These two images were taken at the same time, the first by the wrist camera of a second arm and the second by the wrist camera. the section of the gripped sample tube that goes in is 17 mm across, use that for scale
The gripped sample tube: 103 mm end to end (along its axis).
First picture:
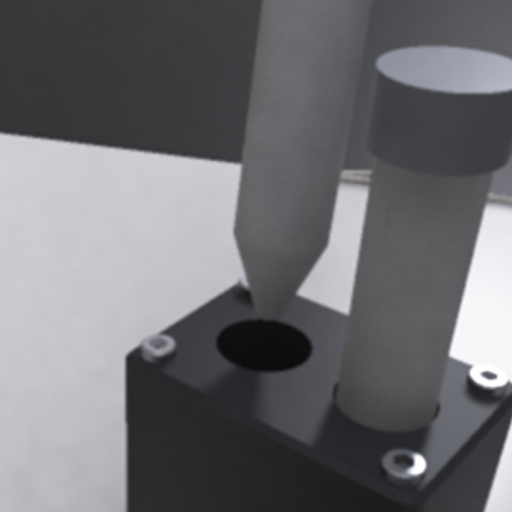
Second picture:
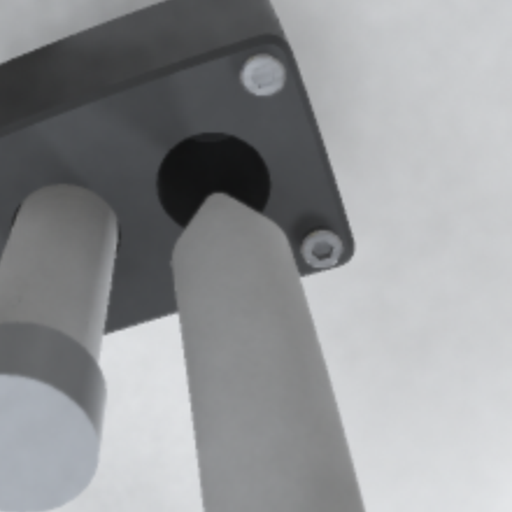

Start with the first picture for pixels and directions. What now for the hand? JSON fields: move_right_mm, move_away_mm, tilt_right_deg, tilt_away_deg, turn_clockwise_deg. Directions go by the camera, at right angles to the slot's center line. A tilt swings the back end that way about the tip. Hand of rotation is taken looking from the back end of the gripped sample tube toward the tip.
{"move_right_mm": -0.3, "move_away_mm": -1.0, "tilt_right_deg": -3, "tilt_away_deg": -9, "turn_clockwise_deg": 0}
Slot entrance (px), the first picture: x=264, y=344
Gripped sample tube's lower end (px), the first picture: x=268, y=316
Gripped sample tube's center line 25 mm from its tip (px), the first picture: x=288, y=183
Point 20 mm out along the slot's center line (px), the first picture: x=273, y=250
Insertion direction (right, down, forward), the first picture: [0.00, 0.81, 0.59]
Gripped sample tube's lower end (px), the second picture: x=218, y=204
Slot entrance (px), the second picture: x=213, y=185
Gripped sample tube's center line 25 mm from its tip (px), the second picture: x=241, y=302
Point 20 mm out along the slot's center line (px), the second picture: x=217, y=239
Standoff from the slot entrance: 5.7 mm
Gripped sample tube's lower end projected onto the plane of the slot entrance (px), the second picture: x=217, y=190
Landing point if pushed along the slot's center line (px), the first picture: x=266, y=341

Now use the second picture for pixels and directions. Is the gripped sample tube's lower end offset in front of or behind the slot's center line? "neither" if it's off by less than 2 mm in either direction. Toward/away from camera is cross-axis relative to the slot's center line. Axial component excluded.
neither

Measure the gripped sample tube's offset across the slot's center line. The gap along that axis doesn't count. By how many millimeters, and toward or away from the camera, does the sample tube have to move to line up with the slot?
0.9 mm toward the camera.
